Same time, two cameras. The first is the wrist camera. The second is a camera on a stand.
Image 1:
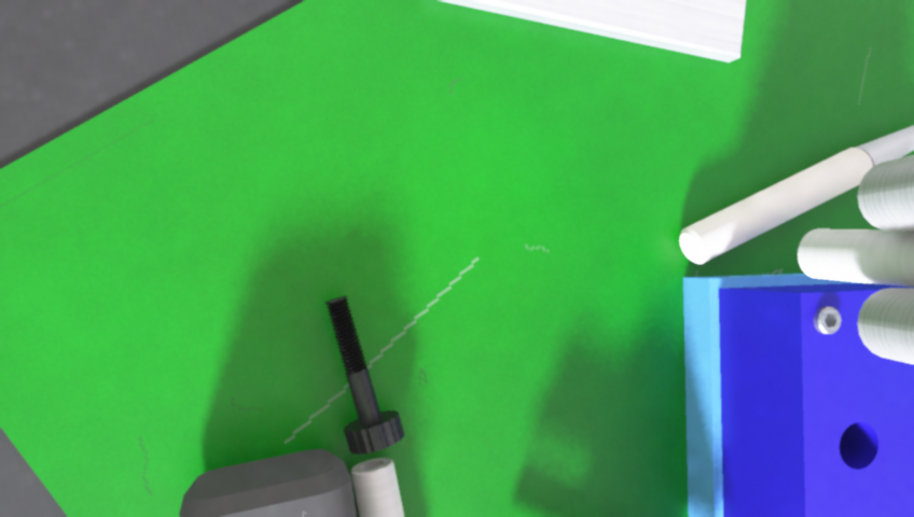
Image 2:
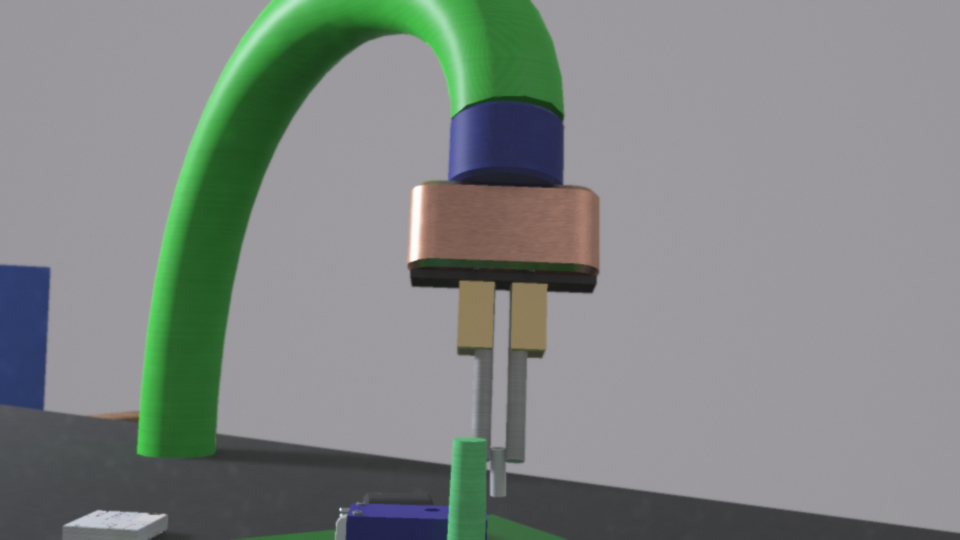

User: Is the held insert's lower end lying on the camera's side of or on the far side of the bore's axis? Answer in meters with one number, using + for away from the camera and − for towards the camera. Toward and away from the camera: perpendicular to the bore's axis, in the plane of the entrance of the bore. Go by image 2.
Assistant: 0.0157

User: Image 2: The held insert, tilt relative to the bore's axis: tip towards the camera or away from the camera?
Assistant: Away

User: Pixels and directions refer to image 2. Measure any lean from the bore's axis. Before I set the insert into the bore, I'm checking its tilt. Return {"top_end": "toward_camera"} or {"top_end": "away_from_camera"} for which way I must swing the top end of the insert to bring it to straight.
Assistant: {"top_end": "away_from_camera"}

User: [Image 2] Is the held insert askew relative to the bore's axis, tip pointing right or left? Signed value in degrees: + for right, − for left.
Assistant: 3
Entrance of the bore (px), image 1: (859, 445)
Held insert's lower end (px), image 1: (818, 253)
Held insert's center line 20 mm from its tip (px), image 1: (908, 258)
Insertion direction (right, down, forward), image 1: [-0.26, 0.00, 0.97]
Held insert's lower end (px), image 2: (498, 495)
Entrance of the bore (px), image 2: (432, 510)
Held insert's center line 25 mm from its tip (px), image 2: (497, 453)
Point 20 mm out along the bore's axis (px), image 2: (433, 475)
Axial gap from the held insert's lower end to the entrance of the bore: 0.0071 m
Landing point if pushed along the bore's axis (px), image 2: (497, 507)
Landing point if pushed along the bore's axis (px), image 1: (792, 253)

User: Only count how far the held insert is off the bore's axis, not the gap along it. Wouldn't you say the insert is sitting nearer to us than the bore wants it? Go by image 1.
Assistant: Yes

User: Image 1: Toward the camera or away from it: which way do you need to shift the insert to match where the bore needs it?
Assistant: Away
